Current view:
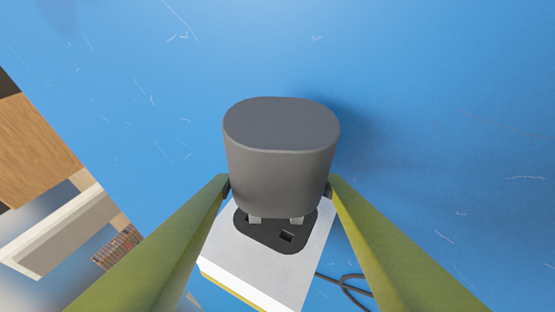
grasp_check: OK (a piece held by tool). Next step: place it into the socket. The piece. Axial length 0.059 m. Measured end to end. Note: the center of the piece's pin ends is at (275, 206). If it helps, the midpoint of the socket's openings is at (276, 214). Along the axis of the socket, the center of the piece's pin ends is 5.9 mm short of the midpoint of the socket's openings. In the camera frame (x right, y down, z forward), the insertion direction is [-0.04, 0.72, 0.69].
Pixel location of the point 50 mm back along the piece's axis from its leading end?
(280, 137)
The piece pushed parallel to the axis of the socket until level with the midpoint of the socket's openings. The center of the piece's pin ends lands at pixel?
(275, 211)
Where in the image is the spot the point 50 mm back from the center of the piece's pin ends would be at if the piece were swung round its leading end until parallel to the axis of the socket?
(280, 137)
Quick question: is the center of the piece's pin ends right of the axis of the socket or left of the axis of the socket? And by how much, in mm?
left, 0.6 mm
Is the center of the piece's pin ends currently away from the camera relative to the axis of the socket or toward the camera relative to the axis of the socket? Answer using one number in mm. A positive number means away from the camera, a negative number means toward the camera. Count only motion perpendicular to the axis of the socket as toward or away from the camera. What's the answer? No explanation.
1.4
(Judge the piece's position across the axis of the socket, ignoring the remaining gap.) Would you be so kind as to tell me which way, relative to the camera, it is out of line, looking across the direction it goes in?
Away from the camera
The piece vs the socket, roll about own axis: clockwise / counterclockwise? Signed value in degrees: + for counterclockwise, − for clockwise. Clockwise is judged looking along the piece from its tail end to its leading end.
26.7
